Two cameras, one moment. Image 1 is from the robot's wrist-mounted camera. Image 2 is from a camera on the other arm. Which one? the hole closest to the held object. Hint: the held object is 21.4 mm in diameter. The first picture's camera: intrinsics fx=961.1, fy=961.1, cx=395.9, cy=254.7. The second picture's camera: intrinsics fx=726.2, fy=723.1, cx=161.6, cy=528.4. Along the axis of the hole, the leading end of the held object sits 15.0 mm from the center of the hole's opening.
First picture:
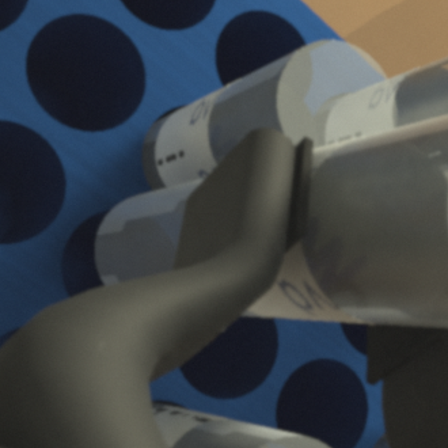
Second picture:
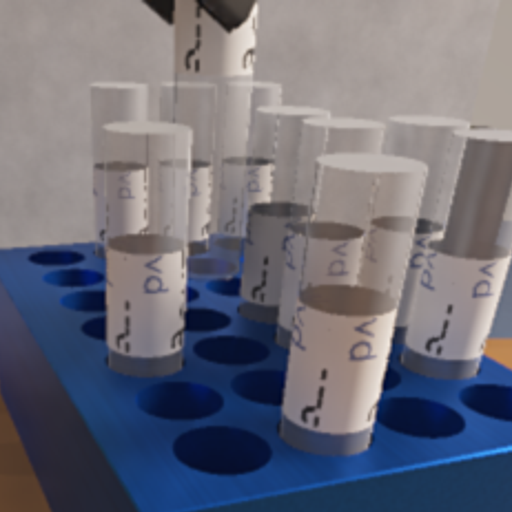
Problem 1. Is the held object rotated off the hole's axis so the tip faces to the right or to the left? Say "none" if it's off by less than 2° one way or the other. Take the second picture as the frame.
none
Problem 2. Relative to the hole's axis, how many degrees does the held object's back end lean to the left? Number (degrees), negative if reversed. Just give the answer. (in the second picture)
+1
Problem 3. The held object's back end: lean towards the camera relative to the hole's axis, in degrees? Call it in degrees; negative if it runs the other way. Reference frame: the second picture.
+1
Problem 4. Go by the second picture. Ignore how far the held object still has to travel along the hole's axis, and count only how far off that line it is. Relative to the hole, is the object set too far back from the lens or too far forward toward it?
Too far back from the lens, 1.4 mm.
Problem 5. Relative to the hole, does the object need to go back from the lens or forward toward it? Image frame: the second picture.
Forward toward the lens, 1.4 mm.
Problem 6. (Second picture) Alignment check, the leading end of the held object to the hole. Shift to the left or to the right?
left
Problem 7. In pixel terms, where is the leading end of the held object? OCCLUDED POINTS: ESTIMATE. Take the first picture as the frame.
x=151, y=252
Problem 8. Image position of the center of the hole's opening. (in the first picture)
x=121, y=267
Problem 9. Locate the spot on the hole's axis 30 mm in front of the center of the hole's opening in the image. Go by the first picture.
x=175, y=260
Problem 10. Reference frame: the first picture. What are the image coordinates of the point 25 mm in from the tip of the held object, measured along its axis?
x=201, y=247
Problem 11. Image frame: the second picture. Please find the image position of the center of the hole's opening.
x=196, y=319
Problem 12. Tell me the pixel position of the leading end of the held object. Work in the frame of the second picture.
x=205, y=271
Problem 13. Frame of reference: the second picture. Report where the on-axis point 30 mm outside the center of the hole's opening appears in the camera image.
x=201, y=223
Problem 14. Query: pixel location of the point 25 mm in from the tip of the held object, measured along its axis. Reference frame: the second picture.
x=208, y=187
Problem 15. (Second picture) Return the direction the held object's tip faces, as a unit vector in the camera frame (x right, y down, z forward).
[0.00, 0.80, 0.60]
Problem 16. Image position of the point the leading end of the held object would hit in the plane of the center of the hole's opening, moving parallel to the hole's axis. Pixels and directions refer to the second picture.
x=202, y=318
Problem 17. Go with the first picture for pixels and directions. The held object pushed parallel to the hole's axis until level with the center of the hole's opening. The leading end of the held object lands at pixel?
x=126, y=256
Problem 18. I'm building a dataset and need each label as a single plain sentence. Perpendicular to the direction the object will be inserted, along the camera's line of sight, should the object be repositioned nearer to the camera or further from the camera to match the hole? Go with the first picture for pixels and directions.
It should be repositioned nearer to the camera.
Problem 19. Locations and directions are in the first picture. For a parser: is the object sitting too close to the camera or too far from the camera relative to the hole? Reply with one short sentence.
It is too far from the camera.
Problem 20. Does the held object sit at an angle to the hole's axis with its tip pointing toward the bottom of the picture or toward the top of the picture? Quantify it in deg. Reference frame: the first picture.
1° up
